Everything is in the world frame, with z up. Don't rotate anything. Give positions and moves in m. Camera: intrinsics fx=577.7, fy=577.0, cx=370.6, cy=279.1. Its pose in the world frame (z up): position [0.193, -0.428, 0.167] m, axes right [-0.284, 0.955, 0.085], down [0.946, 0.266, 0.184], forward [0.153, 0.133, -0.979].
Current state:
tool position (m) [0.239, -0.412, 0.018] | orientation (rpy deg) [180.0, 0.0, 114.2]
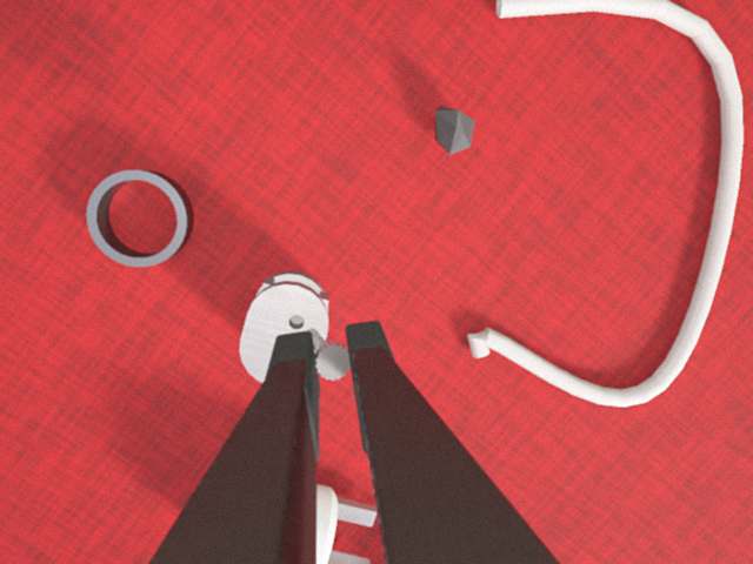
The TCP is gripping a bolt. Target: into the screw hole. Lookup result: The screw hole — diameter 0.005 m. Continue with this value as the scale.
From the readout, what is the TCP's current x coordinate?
0.239 m

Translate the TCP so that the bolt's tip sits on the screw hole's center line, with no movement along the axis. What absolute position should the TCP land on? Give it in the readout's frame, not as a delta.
[0.239, -0.417, 0.018]
